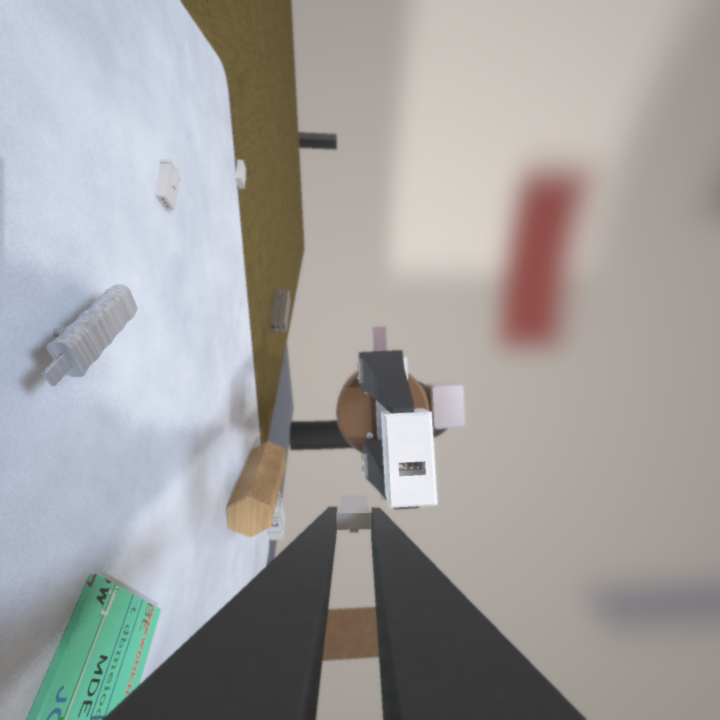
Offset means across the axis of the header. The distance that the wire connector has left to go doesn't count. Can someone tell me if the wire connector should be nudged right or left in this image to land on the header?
It should be nudged right.
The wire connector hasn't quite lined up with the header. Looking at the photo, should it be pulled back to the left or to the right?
It should be pulled back to the right.
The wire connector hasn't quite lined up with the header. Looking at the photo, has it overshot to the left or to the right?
It has overshot to the left.
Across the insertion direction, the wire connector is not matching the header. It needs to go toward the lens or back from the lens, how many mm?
Toward the lens, 6.6 mm.
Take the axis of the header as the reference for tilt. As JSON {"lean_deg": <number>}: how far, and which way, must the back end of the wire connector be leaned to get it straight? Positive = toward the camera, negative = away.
{"lean_deg": -2}
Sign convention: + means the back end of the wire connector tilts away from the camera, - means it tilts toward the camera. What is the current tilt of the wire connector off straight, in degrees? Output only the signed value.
-2
